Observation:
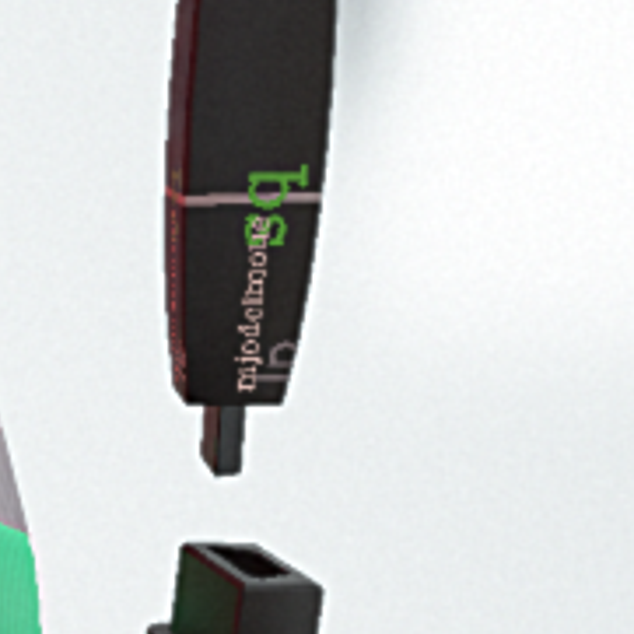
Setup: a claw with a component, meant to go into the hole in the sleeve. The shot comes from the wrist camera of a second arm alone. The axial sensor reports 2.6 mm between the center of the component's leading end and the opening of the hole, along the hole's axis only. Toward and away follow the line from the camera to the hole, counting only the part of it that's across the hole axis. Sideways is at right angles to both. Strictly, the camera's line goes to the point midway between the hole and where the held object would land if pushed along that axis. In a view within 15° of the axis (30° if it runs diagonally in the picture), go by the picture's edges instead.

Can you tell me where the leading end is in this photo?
[221, 466]

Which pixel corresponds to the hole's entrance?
[249, 561]

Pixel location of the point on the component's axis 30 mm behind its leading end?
[249, 54]

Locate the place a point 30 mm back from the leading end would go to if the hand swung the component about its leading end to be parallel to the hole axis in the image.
[274, 54]

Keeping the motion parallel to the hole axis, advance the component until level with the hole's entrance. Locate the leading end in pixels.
[217, 499]

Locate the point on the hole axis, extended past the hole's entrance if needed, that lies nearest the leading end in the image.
[255, 524]

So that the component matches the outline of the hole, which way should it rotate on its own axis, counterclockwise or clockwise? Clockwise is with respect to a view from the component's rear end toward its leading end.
counterclockwise

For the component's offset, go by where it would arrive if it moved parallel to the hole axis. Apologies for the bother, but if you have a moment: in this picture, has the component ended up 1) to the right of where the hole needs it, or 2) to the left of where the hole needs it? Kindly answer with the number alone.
2

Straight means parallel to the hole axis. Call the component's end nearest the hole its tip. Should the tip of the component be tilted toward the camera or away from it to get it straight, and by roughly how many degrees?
Toward the camera, 2°

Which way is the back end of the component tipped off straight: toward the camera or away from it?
The back end is tipped toward the camera.

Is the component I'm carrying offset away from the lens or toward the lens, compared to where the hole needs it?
It's offset away from the lens.

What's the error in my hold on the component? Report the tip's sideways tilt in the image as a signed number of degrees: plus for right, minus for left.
3°

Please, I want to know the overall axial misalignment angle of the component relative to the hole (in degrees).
4°
